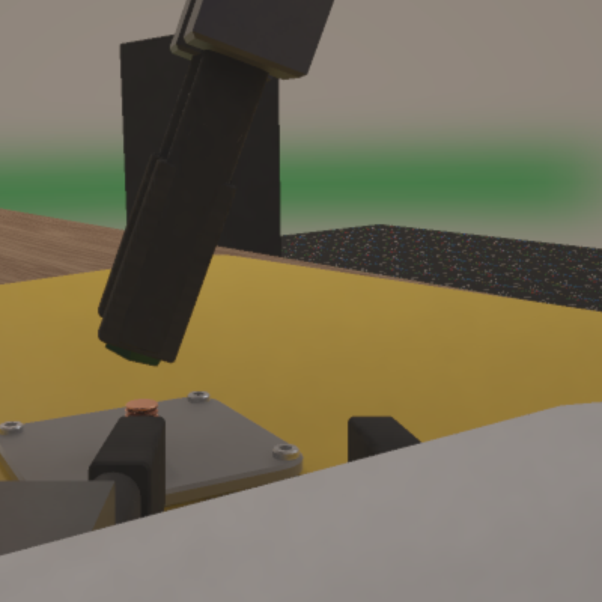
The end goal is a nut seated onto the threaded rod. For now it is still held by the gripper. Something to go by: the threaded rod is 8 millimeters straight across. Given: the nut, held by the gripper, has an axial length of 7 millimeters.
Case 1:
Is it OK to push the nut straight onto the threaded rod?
Not yet. Swing the nut's back end 21° left, pivoting on its lower end. Move the nut 1.5 mm right and 3.7 mm away from the camera. Then guide it straight on.
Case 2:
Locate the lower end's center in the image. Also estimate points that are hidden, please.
(133, 354)
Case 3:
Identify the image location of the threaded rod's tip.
(141, 403)
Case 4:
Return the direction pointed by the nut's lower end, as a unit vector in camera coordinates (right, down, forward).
[-0.34, 0.93, 0.12]
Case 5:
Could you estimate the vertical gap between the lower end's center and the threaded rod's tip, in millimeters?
13.0 mm
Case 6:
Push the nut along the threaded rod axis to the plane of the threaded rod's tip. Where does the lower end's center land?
(135, 408)
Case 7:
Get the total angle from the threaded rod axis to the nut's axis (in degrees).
21°
